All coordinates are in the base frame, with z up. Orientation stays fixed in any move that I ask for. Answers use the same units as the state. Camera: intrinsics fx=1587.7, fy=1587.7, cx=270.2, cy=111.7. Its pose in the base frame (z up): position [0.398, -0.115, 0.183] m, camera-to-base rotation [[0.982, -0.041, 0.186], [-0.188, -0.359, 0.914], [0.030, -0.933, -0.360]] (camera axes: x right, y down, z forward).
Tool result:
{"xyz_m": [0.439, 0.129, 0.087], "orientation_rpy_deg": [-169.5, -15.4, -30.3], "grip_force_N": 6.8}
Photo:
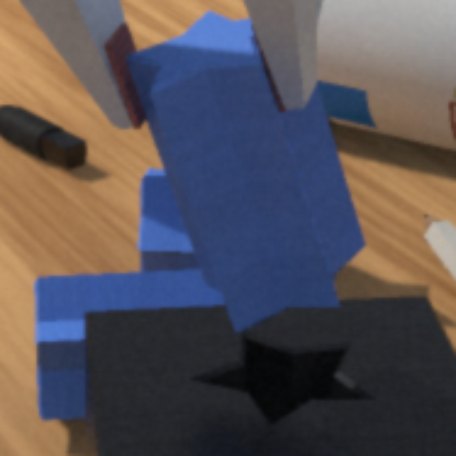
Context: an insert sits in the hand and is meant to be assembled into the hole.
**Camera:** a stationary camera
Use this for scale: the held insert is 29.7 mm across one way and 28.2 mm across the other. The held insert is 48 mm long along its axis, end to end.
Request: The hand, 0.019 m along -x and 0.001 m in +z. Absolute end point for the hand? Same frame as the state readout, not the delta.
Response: [0.420, 0.129, 0.088]
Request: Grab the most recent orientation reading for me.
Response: [-169.5, -15.4, -30.3]
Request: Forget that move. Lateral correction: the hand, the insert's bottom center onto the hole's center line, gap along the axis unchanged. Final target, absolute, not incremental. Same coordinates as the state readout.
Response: [0.439, 0.127, 0.087]
